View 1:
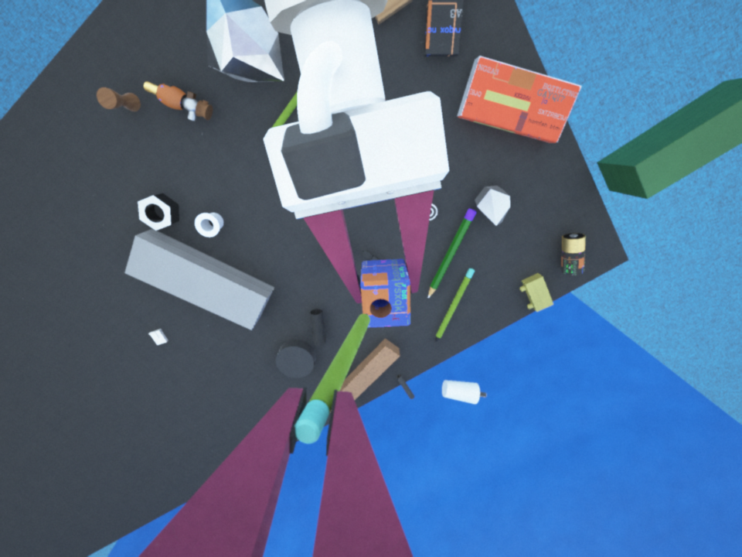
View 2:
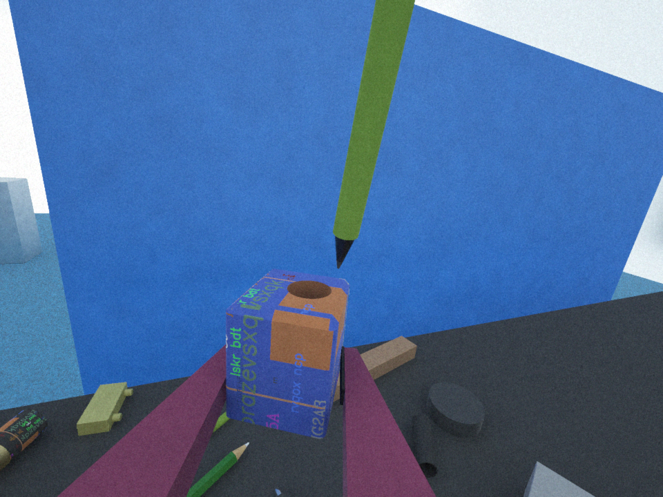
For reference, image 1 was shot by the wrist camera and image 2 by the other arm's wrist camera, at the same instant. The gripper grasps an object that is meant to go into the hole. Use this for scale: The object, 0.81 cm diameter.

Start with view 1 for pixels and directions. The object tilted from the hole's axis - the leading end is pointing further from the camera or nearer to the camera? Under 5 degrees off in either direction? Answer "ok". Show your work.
Leading end at (367, 314)
50 mm back along its center line: (353, 340)
If it were straight, that would be at (366, 362)
The difference has a component of 19.6 px nearer to the camera
At about 1.53 px/mm, that's 19.6 / 1.53 = 12.8 mm
Its back end leans asin(12.8 / 50) = 15° that way, so its leading end points further from the camera
Final answer: further
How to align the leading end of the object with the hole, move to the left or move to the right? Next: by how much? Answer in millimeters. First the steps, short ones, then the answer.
Leading end at (367, 314), hole at (380, 308)
Gap along the axis ≈ 9.9 mm
Pushed straight in, it lands at (367, 306)
Its miss has a component of 13.5 px to the left
Scale that way ≈ 1.41 px/mm
Offset = 13.5 / 1.41 = 9.6 mm
Final answer: right, 9.6 mm
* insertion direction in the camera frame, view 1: [0.00, -0.42, 0.91]
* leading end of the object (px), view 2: (338, 268)
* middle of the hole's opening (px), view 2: (309, 289)
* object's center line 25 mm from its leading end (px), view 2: (353, 197)
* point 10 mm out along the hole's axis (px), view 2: (311, 261)
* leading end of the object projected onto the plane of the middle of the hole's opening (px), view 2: (335, 295)
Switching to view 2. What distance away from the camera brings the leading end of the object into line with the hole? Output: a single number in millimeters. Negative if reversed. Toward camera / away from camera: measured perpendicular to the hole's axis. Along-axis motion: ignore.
3.5
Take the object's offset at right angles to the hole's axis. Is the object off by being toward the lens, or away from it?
Toward the lens, 3.5 mm.
